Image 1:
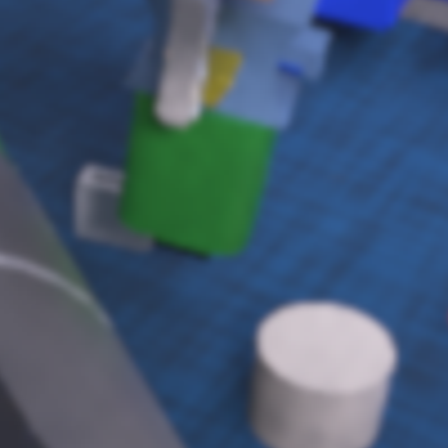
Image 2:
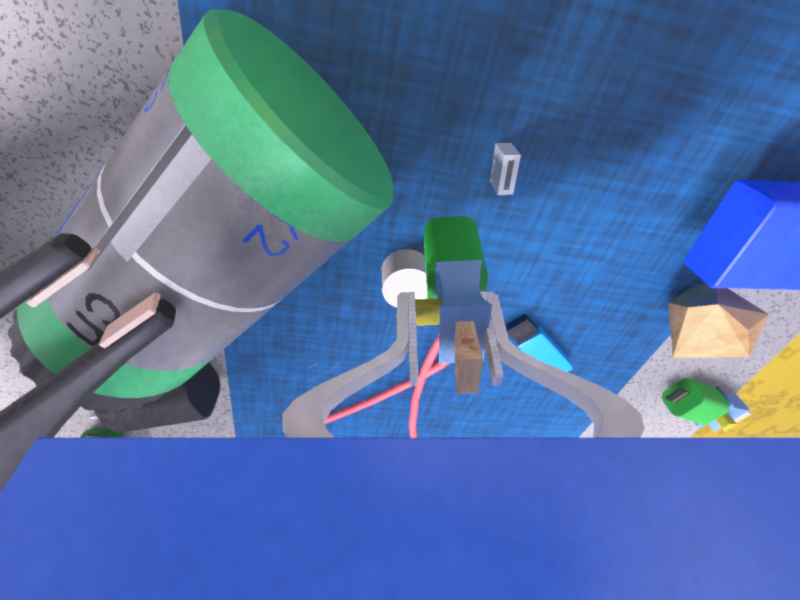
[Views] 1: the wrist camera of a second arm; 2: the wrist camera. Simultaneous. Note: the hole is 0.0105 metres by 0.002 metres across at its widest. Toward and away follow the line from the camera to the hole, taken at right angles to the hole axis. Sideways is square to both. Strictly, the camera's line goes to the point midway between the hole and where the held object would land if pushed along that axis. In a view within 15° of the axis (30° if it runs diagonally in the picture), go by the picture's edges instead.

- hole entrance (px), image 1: (119, 182)
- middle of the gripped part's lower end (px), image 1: (180, 250)
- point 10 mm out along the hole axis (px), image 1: (122, 134)
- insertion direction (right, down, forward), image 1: [0.04, 0.85, 0.52]
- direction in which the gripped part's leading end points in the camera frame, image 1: [-0.02, 0.80, 0.61]
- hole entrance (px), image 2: (508, 175)
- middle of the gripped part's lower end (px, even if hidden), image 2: (447, 228)
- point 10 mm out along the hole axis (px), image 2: (517, 188)
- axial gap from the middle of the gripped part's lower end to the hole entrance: 3.2 mm
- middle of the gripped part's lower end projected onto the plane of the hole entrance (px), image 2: (446, 224)
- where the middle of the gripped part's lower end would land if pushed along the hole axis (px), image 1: (179, 266)

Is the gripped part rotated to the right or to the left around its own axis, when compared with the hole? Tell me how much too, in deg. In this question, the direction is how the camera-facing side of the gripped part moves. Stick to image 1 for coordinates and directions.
right, 4°

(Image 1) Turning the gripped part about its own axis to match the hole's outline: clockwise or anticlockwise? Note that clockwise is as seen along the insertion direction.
clockwise

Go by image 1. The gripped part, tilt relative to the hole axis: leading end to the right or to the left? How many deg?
left, 4°

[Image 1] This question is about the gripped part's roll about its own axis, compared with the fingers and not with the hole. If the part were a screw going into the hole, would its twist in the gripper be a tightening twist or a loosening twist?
It would be a loosening twist of 4 degrees.

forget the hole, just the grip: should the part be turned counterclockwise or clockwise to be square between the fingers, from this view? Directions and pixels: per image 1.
clockwise

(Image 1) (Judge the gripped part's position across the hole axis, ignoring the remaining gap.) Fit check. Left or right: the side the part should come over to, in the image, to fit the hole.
Left

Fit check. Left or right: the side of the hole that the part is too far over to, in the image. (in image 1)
Right

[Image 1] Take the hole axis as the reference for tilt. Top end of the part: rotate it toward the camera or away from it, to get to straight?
Away

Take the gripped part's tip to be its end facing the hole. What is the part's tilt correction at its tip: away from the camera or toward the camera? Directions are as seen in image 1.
The tip needs 5° toward the camera.

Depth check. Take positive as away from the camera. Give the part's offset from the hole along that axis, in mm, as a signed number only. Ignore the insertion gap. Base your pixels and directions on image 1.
-24.4

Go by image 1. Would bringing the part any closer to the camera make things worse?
Yes

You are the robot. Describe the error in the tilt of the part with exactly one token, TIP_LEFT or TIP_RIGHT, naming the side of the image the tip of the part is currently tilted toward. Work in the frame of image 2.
TIP_RIGHT

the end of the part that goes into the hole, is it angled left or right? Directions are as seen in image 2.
right
